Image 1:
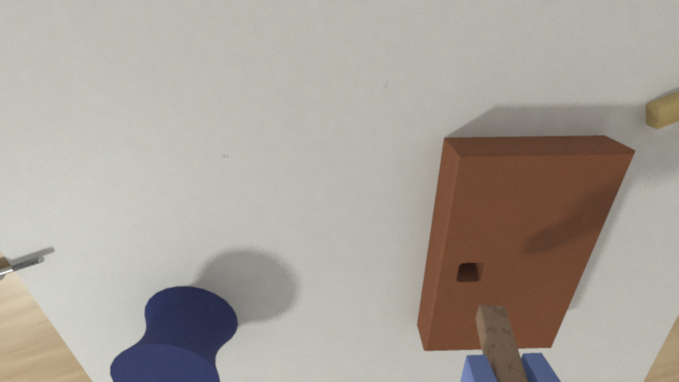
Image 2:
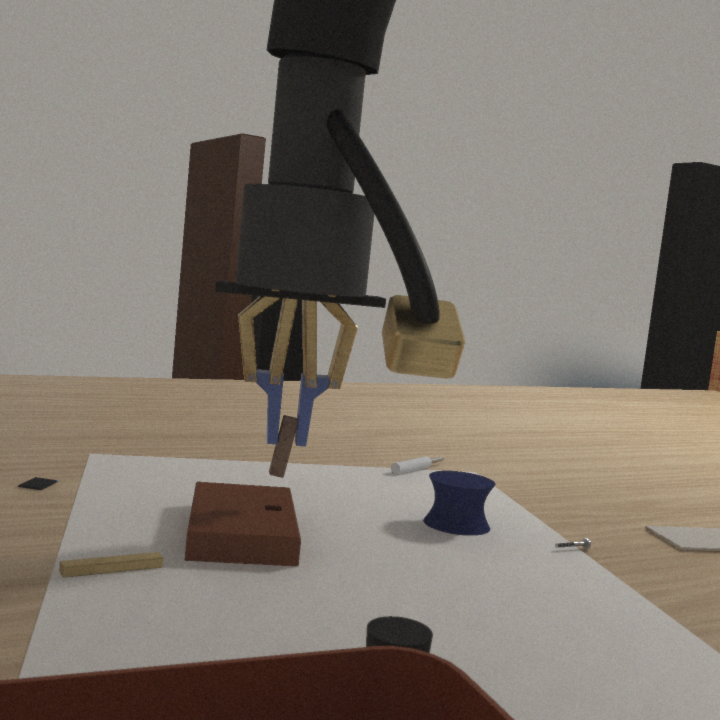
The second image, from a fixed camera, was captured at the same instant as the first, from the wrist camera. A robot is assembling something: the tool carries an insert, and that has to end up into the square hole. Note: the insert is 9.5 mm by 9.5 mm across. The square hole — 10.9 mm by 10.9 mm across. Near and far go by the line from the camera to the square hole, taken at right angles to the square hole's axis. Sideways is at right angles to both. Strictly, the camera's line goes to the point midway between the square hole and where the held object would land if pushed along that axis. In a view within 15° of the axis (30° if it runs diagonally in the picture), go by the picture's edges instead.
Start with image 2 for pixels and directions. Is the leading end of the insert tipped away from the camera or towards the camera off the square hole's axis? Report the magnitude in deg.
towards, 5 deg
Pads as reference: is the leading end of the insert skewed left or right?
left
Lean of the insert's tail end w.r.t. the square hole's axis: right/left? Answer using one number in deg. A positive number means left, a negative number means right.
-9
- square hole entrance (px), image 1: (470, 272)
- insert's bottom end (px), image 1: (489, 312)
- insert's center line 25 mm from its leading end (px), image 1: (506, 377)
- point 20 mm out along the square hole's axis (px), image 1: (488, 308)
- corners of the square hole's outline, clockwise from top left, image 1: (459, 262), (485, 262), (480, 281), (455, 282)
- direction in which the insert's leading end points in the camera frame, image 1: [0.14, -0.55, 0.83]
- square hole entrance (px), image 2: (273, 508)
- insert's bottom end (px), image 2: (276, 475)
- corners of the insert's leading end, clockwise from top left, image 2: (269, 472), (281, 475), (282, 478), (269, 475)
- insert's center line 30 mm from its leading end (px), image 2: (287, 429)
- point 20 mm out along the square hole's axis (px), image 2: (276, 477)
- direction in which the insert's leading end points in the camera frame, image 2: [-0.25, 0.97, 0.01]
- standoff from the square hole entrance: 21.2 mm
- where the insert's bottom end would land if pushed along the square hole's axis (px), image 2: (272, 507)
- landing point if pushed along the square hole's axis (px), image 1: (470, 274)
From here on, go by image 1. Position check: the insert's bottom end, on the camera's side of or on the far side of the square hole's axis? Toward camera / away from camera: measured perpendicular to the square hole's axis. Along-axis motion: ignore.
far side
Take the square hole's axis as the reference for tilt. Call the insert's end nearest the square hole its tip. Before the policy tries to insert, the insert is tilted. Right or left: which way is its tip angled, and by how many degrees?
Right, 10 degrees
